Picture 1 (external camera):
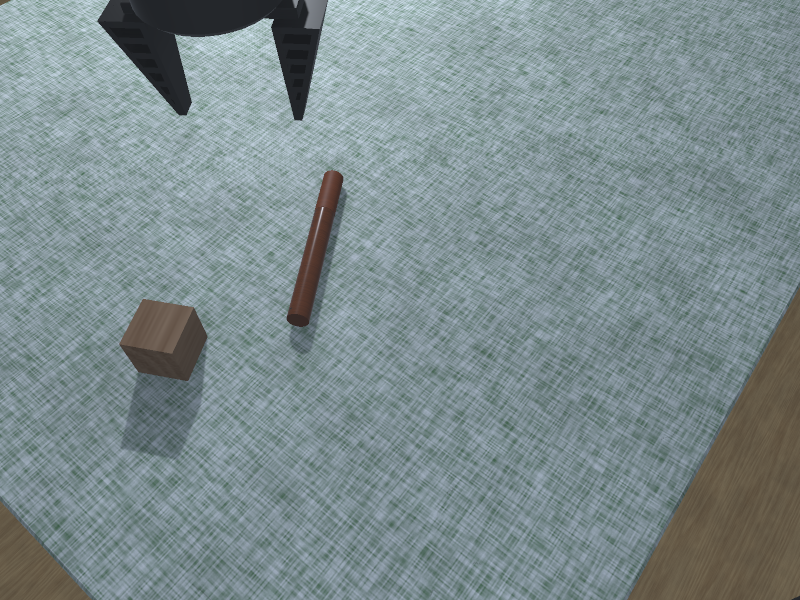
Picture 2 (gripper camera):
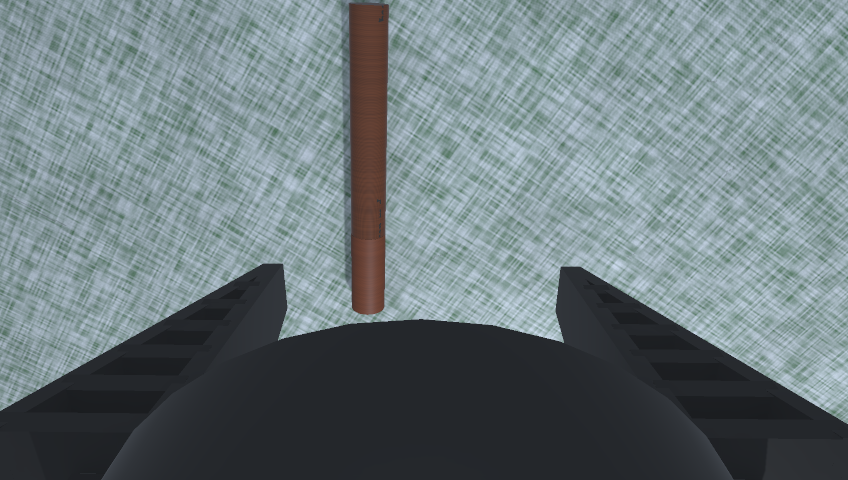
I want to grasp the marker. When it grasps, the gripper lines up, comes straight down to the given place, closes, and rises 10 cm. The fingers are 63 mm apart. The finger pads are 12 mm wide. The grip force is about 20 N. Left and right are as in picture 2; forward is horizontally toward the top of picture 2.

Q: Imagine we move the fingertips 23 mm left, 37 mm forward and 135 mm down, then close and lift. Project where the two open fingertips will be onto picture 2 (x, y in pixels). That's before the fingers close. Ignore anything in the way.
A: (290, 47) and (443, 49)

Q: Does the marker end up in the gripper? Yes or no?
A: Yes

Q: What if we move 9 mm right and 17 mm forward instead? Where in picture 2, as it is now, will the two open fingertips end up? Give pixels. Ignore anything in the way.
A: (320, 219) and (607, 222)

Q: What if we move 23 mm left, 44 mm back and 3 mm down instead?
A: (218, 425) and (454, 427)

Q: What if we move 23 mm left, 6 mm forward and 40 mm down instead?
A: (231, 200) and (450, 202)

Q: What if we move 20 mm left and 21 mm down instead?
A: (227, 247) and (467, 249)

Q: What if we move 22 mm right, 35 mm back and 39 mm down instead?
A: (393, 322) and (593, 324)

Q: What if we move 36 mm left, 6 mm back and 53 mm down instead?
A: (209, 221) and (409, 223)

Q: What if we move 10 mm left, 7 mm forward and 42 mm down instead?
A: (279, 194) and (495, 196)
